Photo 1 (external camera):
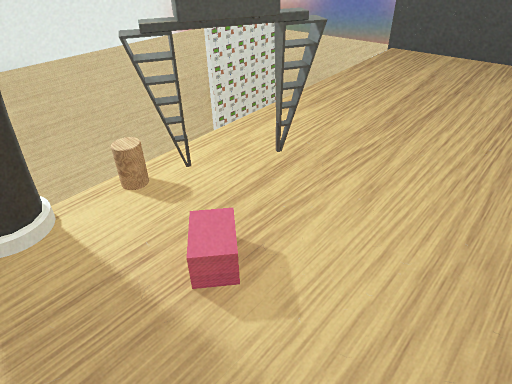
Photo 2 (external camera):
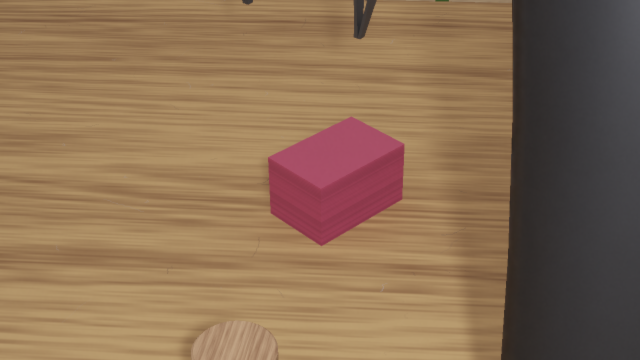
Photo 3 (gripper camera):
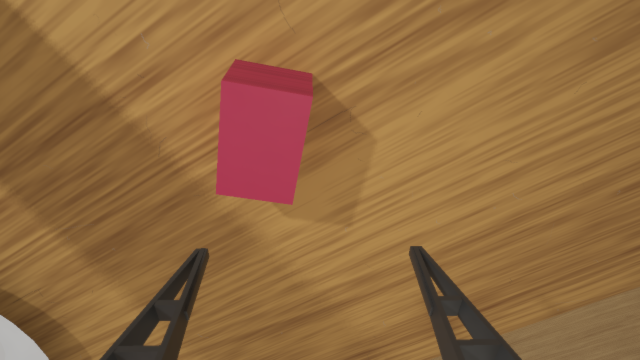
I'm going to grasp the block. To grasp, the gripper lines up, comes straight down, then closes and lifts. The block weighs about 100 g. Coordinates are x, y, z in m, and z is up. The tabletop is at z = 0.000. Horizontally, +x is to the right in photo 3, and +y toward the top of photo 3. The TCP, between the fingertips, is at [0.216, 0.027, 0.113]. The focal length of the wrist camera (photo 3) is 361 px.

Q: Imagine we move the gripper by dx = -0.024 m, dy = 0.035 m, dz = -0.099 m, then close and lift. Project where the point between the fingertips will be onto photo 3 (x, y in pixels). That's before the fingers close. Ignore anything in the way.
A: [262, 73]

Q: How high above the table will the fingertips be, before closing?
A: 0.014 m

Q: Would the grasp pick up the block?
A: No

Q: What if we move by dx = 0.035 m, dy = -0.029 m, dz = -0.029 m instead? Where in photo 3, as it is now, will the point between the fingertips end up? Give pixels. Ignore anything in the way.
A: [385, 251]

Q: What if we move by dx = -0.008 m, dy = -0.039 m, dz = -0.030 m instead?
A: [293, 266]
